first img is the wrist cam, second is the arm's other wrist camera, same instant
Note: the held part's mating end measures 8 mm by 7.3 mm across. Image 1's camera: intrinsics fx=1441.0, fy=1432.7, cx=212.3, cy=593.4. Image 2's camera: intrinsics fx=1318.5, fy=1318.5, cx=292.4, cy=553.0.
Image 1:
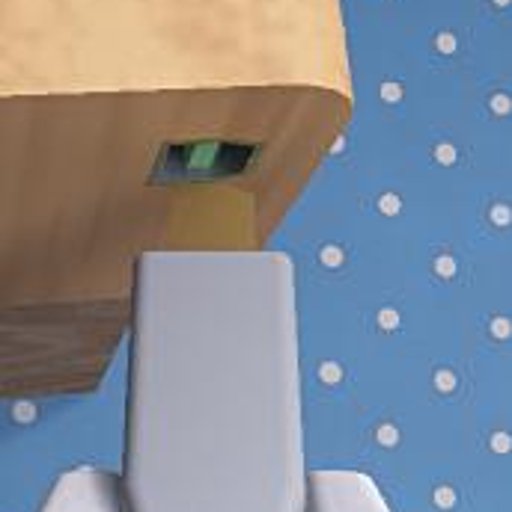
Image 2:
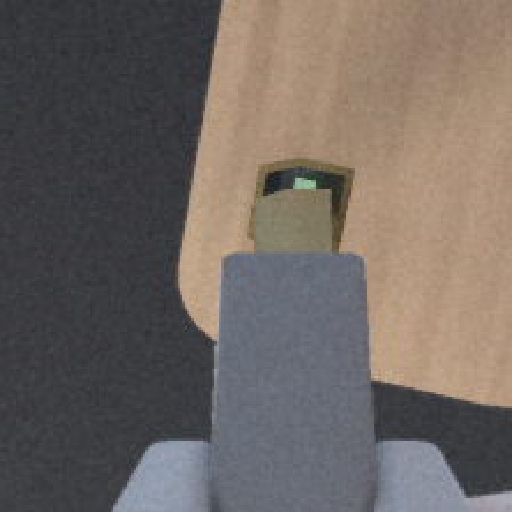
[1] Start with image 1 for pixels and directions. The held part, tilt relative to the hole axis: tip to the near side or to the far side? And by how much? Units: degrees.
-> Far side, 34.0 deg
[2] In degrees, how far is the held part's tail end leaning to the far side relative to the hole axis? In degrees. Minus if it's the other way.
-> -34.0
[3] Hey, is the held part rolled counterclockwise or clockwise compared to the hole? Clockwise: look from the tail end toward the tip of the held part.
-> Counterclockwise
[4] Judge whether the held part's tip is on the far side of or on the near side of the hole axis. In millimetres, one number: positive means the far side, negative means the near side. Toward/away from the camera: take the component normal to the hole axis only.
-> -0.6
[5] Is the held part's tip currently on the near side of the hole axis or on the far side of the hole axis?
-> Near side
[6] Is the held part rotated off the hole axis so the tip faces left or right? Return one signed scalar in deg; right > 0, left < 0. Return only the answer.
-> 4.8
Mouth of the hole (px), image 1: x=205, y=161
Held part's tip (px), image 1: x=212, y=218
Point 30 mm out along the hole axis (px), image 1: x=249, y=484
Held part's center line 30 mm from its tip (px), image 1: x=212, y=459
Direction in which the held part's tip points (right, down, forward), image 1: [0.00, -0.79, 0.62]
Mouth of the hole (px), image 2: x=299, y=211
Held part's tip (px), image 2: x=292, y=221
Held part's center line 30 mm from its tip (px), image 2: x=292, y=443
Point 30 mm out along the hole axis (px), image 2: x=252, y=235
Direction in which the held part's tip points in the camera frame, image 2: [0.00, -0.79, 0.62]
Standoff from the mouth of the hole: 5.6 mm
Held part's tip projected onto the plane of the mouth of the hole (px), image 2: x=299, y=217
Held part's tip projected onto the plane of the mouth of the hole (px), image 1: x=204, y=159
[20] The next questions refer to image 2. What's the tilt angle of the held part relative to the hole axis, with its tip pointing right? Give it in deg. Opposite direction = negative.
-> -6.2
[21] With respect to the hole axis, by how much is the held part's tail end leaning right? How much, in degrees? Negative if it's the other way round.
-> 6.2
